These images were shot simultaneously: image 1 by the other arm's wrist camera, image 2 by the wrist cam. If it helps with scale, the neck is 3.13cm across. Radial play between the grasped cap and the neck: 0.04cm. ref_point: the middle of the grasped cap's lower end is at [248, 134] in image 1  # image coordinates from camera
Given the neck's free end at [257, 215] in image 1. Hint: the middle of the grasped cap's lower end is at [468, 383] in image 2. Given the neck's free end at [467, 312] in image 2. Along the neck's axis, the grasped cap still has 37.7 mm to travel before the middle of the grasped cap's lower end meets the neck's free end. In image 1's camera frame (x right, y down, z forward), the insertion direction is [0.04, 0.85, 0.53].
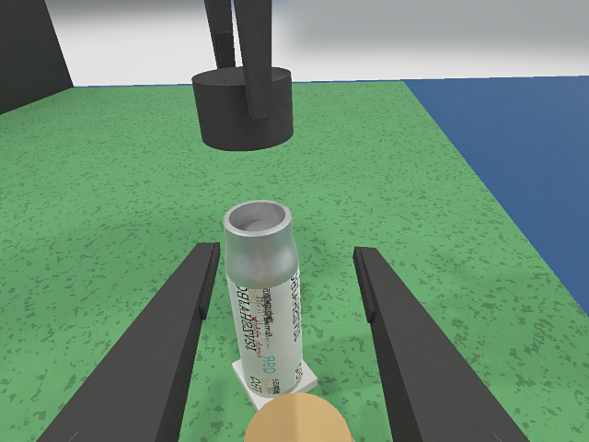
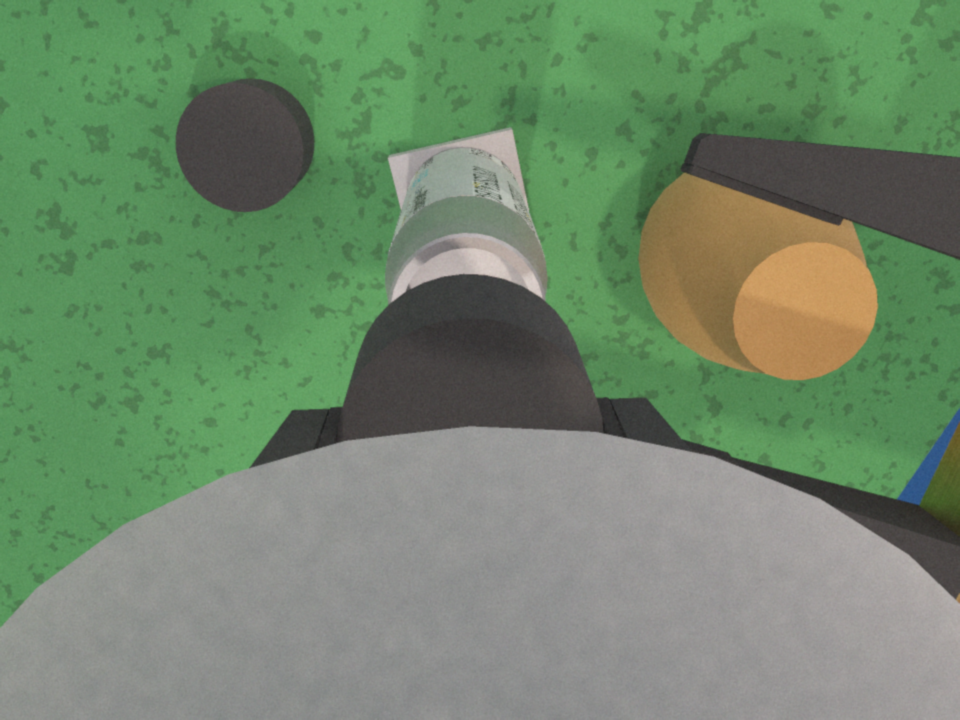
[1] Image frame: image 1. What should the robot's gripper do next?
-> It's lined up and straight, so push it straight on.
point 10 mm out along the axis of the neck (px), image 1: [255, 196]
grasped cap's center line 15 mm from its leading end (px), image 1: [244, 96]
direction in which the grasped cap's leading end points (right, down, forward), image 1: [0.04, 0.85, 0.53]
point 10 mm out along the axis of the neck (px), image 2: [467, 327]
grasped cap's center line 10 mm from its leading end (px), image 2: [469, 408]
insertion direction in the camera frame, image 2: [-0.02, -0.35, 0.94]
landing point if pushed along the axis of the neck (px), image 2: [466, 313]
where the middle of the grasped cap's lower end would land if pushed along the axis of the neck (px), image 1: [256, 215]
